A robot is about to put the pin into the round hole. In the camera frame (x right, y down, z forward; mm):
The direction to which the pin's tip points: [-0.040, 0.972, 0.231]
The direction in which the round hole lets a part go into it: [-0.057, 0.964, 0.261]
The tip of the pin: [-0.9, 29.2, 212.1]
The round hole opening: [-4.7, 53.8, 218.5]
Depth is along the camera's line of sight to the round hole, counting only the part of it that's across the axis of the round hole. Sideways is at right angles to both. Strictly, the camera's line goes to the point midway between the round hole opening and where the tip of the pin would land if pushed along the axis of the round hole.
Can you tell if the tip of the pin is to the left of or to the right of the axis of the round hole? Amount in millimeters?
right, 2.4 mm
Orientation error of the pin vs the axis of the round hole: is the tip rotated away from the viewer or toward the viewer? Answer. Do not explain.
toward
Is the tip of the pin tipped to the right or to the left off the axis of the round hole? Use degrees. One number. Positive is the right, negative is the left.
+1
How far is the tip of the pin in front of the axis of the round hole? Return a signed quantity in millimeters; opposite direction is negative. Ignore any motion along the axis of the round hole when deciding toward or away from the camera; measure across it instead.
-0.2
